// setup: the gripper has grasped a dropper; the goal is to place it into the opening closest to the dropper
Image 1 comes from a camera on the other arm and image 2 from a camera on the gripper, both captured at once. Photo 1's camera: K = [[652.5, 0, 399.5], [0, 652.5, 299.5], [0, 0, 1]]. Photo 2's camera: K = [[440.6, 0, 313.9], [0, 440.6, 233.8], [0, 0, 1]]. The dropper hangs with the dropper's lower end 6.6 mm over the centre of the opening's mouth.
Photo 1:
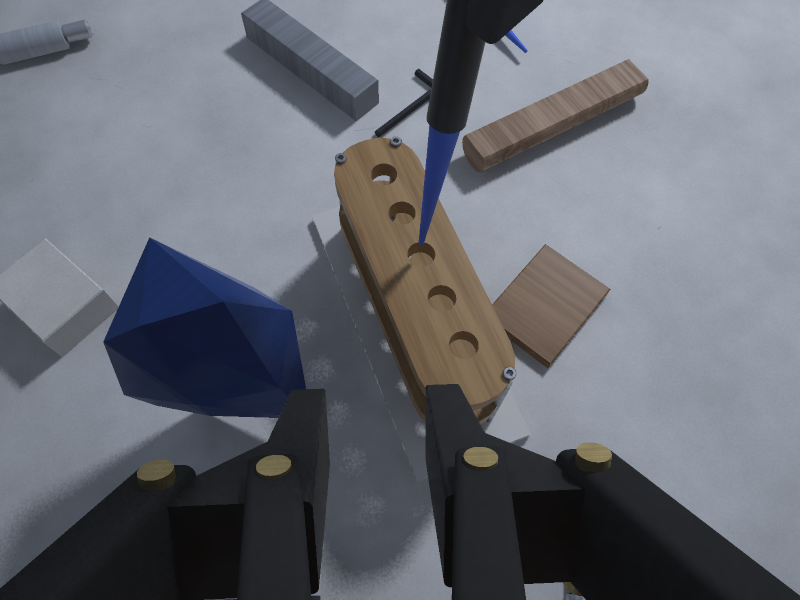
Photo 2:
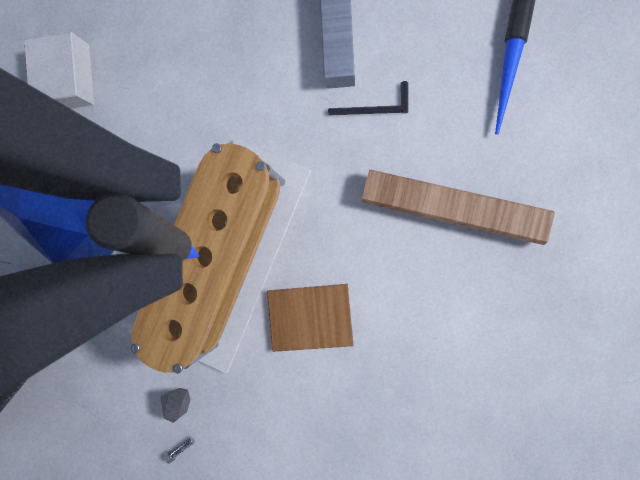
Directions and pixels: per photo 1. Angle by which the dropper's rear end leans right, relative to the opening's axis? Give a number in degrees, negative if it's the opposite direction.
4.3

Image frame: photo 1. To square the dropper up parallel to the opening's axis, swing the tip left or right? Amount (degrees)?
right, 4.3°

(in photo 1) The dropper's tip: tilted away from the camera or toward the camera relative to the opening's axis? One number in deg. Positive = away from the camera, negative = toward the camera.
-12.9

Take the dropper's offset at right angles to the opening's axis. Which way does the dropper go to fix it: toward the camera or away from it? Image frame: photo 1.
Toward the camera, 0.6 mm.

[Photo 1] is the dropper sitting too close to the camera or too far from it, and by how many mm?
too far from the camera, 0.6 mm
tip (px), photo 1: (421, 243)
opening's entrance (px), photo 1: (421, 254)
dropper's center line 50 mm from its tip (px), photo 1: (444, 128)
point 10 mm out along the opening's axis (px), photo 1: (422, 240)
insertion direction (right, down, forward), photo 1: [-0.02, 0.43, 0.90]
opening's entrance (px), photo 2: (201, 257)
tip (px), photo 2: (197, 255)
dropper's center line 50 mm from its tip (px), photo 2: (175, 246)
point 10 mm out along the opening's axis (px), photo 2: (193, 257)
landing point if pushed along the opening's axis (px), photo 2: (202, 255)
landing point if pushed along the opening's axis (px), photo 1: (420, 252)
